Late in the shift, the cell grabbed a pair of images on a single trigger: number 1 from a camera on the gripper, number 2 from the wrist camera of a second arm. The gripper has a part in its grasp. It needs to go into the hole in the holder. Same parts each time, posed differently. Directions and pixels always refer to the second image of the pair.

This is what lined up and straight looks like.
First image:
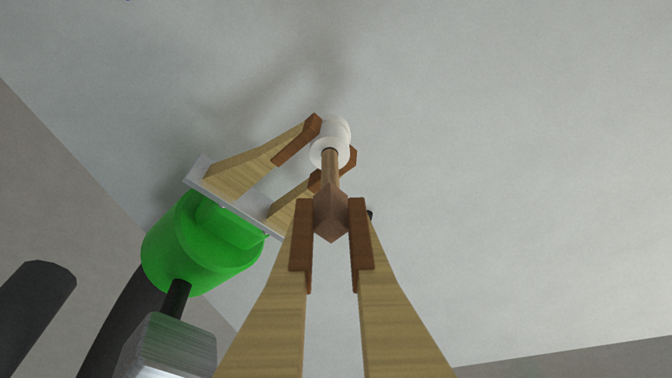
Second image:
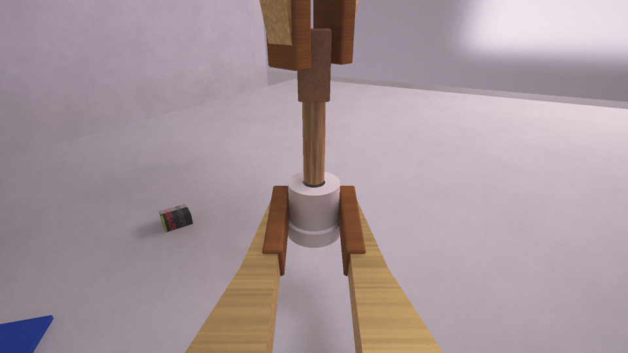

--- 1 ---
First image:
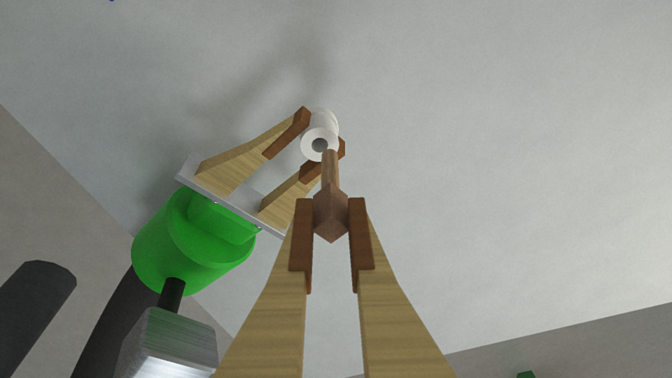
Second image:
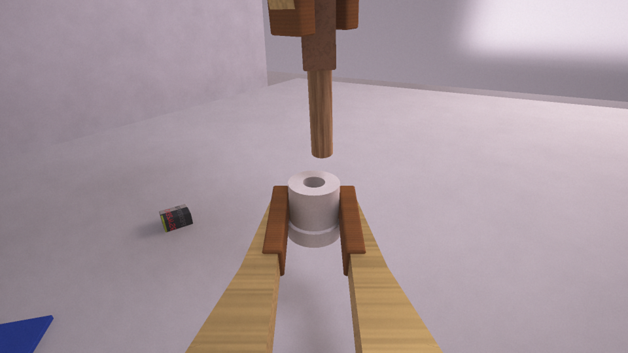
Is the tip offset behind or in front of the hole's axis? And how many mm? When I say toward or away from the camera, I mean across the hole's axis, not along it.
Behind, 3 mm
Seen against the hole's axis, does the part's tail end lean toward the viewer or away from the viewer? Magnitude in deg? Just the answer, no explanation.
Toward, 3 degrees
